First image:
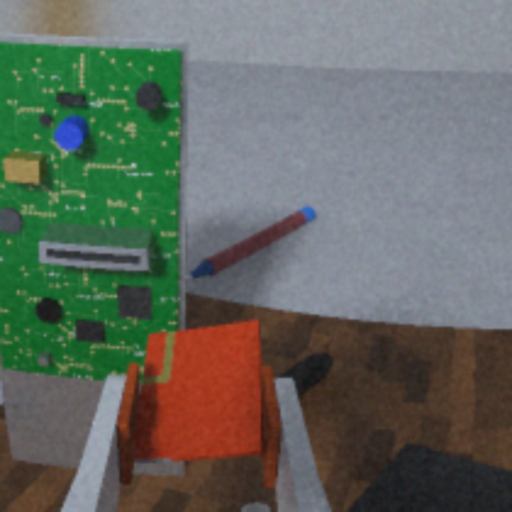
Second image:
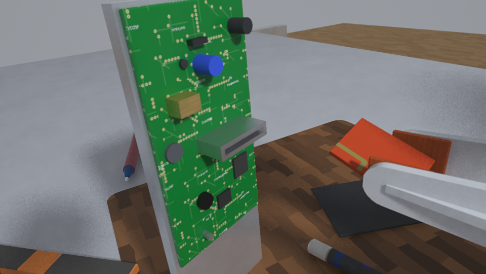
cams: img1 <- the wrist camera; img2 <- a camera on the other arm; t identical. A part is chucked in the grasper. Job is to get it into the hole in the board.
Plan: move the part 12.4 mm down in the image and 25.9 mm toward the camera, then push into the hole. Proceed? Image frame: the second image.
Not yet. Swing the part's back end 19° up in the image and 10° toward the camera, pivoting on its leading end. Roll it 17° clockwise, as seen from its back end. Then make that move, and push it straight in.
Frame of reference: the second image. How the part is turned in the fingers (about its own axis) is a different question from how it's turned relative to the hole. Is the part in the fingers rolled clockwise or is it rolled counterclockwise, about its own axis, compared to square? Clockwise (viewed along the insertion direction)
Counterclockwise
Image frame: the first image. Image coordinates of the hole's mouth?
(92, 256)
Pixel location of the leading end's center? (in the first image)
(204, 329)
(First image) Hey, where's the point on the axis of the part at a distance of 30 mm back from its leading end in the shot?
(197, 449)
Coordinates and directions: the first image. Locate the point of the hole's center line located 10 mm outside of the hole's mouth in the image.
(85, 273)
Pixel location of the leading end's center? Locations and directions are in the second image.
(345, 135)
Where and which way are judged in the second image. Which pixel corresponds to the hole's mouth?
(245, 140)
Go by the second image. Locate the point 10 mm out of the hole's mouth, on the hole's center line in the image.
(265, 146)
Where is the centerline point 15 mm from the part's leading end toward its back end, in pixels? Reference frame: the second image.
(378, 155)
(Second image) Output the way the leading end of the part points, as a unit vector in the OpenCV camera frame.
[-0.72, -0.54, 0.43]
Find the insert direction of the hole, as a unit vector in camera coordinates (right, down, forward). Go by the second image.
[-0.76, -0.22, 0.61]
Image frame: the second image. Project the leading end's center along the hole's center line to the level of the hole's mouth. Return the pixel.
(285, 121)
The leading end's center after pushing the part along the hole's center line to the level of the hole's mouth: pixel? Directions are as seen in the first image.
(204, 270)
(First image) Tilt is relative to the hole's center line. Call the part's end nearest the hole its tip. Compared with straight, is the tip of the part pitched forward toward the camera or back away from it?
The tip is pitched forward toward the camera.
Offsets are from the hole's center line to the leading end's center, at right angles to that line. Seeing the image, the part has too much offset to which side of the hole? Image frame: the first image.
The right
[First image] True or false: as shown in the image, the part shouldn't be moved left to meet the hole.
False
